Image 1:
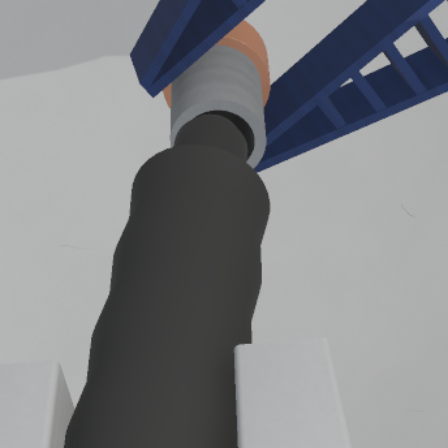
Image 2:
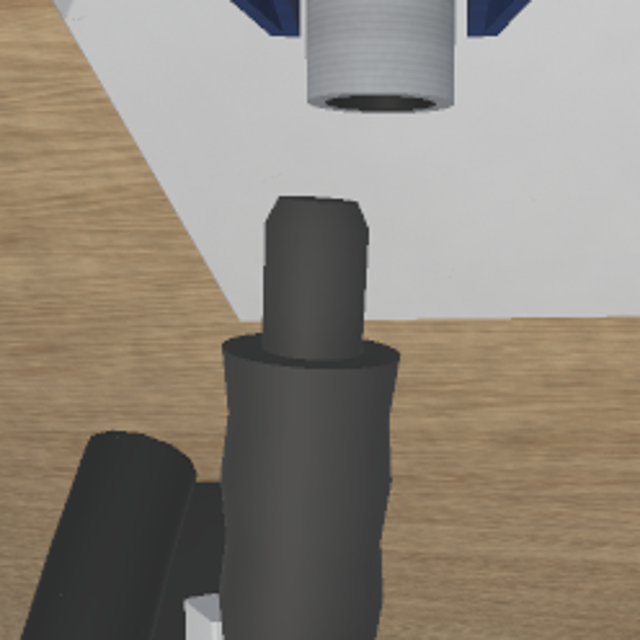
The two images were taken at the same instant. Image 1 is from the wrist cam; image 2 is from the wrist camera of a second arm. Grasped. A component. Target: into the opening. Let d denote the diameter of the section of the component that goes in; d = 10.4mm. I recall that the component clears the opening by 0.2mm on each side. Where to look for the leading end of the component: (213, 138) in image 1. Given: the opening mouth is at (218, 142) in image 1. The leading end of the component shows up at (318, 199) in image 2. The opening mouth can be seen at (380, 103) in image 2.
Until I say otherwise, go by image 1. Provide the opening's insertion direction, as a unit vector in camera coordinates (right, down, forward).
[-0.07, -0.74, 0.67]
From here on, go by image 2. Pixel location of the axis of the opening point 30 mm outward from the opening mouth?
(380, 400)
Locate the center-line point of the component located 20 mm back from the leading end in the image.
(310, 395)
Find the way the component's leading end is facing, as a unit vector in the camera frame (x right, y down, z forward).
[0.08, -0.94, -0.32]
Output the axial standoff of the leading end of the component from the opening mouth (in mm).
9.5
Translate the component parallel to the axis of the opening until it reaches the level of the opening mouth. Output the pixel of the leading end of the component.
(317, 97)
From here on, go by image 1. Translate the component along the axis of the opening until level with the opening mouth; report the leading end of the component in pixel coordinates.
(212, 101)
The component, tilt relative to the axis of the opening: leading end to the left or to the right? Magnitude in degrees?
7.1° right
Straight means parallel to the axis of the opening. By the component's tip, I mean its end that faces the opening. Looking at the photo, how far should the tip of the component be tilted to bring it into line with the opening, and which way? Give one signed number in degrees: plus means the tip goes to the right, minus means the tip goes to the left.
-7.1°
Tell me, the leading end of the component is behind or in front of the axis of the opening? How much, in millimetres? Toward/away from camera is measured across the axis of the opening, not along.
7.0 mm in front
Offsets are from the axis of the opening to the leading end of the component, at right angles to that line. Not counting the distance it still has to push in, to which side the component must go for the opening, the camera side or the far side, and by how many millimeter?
To the far side, 7.0 mm.
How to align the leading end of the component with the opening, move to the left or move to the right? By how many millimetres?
0.8 mm right
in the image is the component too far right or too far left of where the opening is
too far left
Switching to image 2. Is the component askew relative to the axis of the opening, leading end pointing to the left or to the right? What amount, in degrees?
3.5° right
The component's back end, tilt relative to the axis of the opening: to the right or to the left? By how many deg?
3.5° left
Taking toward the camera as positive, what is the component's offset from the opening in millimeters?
3.2 mm
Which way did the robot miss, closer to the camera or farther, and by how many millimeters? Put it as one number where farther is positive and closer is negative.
-3.2 mm
